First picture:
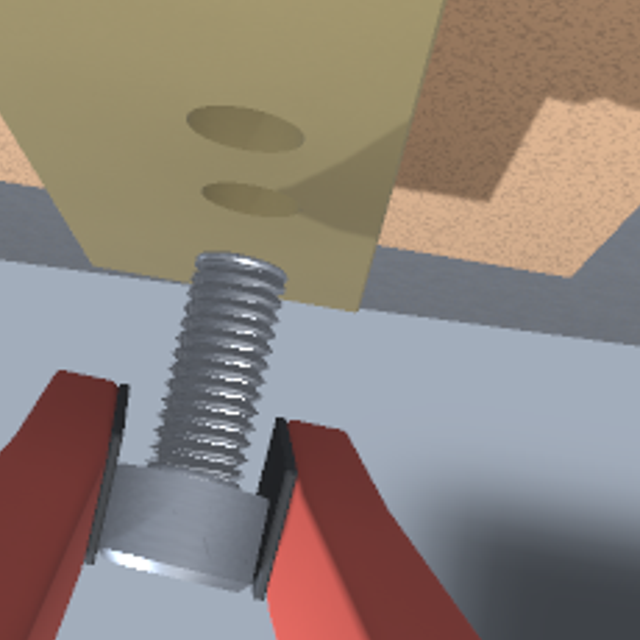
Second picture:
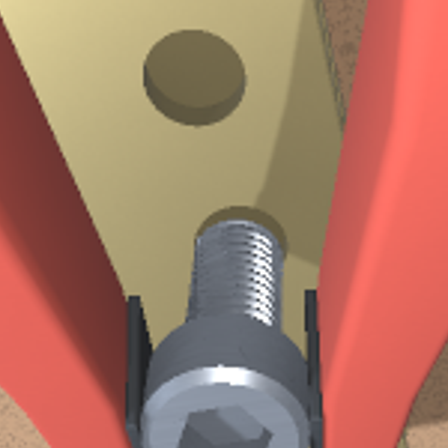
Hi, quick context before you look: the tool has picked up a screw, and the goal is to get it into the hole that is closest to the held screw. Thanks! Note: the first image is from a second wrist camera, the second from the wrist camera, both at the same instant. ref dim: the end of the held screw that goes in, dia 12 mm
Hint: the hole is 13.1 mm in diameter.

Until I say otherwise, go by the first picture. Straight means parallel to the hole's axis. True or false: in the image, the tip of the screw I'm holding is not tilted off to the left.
True
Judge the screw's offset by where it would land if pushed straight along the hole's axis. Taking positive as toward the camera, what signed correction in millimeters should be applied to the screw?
-5 mm
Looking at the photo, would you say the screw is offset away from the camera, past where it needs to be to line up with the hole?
No
